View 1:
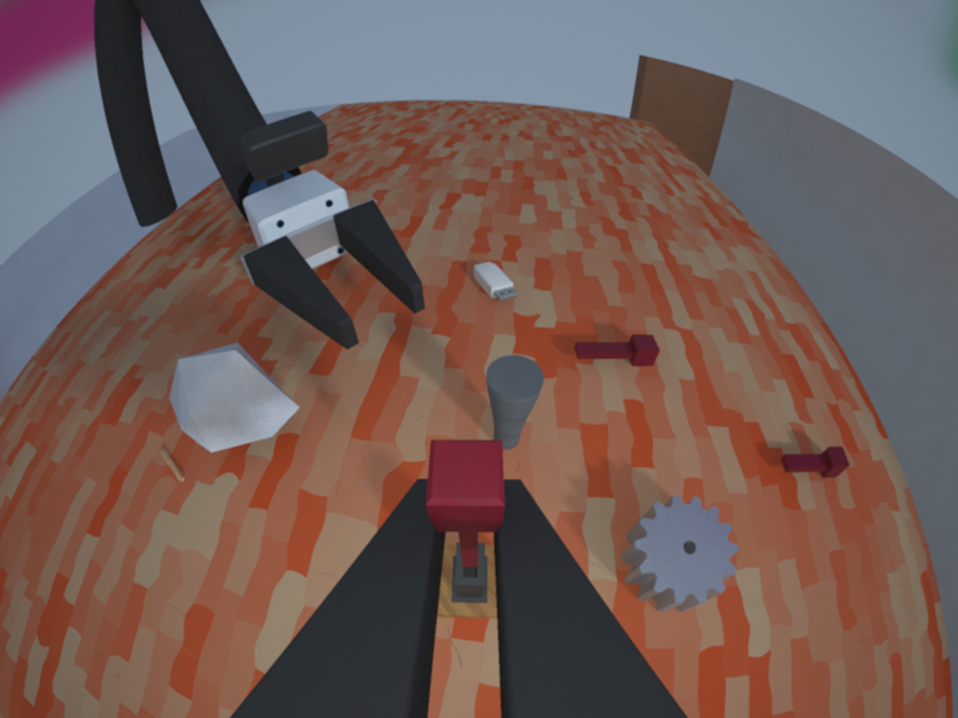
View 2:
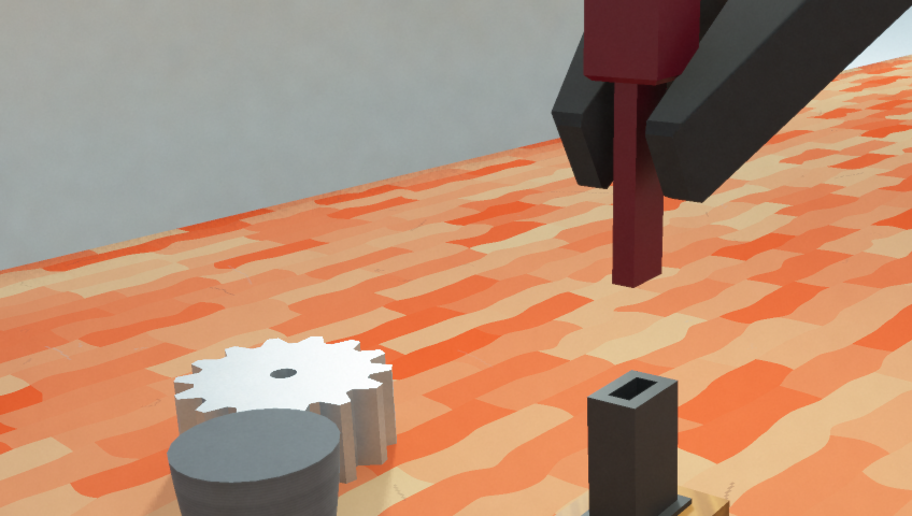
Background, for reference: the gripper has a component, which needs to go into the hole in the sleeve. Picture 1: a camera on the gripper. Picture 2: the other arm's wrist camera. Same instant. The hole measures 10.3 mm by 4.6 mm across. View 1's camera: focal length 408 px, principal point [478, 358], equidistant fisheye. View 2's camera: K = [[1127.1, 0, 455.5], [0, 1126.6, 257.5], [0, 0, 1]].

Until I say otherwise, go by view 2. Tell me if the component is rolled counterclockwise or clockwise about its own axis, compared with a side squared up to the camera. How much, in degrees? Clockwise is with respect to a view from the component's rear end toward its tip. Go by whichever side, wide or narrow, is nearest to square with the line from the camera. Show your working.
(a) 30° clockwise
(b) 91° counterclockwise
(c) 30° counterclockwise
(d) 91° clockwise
Across its tip, its midline runs from [626, 276] to [647, 280]
Square to the camera, that would run from [624, 278] to [649, 279]
So it's rolled about 30° clockwise
Answer: a
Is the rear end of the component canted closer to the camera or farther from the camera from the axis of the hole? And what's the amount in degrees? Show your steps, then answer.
Tip at [637, 278]
30 mm back along its center line: [640, 113]
If it were straight, that would be at [636, 113]
The difference has a component of 0.3 px closer to the camera
At about 0.89 px/mm, that's 0.3 / 0.89 = 0.3 mm
Its rear end leans asin(0.3 / 30) = 1° that way, so its tip points farther from the camera
Answer: closer, 1°
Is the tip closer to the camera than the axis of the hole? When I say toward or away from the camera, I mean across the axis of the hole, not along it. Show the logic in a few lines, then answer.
View 2: tip at [637, 278], hole at [633, 388]
View 1: tip at [470, 550], hole at [470, 563]
Let g be the gap along the axis, d the offset away from view 2's camera, and s the offset to the right in view 2
s ≈ 0.9 mm
In view 2 it looks 19.7 mm out along the axis: 0.92 g + 0.38 d = 19.7
In view 1 it looks 3.9 mm out along the axis: 0.26 g - 0.82 d - 0.5 s = 3.9
Solving: g = 20.9 mm, d = 1.3 mm
Answer: no
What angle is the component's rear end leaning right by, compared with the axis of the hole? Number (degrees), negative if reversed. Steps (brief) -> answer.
Tip at [637, 278]
30 mm back along its center line: [640, 113]
If it were straight, that would be at [636, 113]
The difference has a component of 4.0 px right
At about 5.86 px/mm, that's 4.0 / 5.86 = 0.7 mm
Its rear end leans asin(0.7 / 30) = 1° that way, so its tip points left
Answer: 1
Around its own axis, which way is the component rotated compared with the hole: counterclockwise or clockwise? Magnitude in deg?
0°
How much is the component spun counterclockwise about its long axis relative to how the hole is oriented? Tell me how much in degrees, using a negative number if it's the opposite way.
0
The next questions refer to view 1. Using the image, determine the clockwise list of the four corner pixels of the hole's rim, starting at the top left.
[463, 549], [477, 549], [476, 577], [463, 577]
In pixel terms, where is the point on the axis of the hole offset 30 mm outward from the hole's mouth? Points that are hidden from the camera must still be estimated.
[471, 536]
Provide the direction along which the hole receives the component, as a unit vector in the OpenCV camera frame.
[-0.03, 0.69, 0.72]
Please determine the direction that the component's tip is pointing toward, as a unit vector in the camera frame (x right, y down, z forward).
[0.00, 0.69, 0.72]
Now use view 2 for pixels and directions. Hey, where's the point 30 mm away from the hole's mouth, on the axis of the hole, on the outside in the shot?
[632, 231]
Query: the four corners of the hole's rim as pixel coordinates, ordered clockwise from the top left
[607, 395], [636, 377], [658, 382], [629, 400]
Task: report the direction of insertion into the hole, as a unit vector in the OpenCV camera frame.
[0.05, 0.96, 0.27]
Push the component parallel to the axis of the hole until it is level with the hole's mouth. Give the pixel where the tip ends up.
[637, 385]
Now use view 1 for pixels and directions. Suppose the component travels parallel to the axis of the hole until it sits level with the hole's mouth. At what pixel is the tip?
[470, 567]
